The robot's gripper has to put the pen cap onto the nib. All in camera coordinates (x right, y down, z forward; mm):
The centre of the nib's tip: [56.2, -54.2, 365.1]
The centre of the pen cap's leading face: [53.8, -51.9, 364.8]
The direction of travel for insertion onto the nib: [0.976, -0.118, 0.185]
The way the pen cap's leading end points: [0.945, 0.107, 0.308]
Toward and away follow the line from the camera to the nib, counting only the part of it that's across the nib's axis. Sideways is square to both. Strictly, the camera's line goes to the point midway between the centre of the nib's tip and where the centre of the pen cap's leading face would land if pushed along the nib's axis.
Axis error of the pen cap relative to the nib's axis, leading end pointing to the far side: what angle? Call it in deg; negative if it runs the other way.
6
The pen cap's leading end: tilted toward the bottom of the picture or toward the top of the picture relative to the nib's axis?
Down
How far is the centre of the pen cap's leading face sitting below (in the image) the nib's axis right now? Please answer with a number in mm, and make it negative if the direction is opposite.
1.9
